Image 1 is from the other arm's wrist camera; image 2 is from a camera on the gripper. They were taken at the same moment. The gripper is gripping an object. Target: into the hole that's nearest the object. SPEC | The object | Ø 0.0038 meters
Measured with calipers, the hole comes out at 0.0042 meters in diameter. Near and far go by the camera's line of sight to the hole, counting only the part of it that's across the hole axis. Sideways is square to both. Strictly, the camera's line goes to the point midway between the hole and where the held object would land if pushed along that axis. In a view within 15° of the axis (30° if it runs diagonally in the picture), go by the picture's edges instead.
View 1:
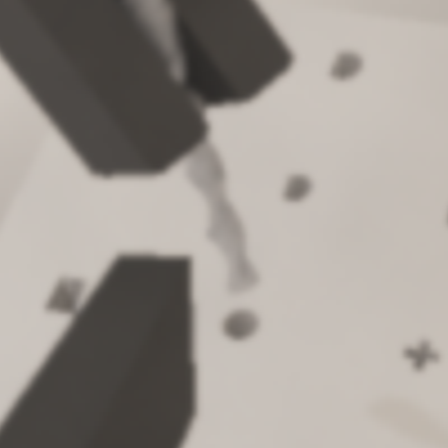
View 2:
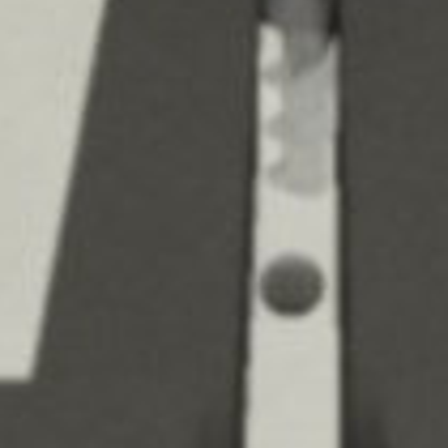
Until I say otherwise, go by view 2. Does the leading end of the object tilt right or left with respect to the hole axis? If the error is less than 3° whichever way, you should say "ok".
ok
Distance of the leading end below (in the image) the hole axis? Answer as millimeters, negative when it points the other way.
-3.6
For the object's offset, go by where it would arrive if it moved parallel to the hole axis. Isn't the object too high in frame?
Yes
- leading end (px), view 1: (243, 285)
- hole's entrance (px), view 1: (240, 324)
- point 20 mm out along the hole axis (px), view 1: (201, 213)
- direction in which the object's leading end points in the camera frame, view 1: [0.05, 0.58, 0.81]
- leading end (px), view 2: (296, 180)
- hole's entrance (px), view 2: (291, 285)
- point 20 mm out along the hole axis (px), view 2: (292, 199)
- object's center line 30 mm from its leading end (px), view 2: (298, 16)
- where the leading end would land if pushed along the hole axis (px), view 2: (295, 228)
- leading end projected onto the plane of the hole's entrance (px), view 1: (262, 342)
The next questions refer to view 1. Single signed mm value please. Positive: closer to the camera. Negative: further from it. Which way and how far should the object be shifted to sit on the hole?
-3.3
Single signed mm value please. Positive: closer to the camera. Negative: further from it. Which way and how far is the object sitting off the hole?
3.3
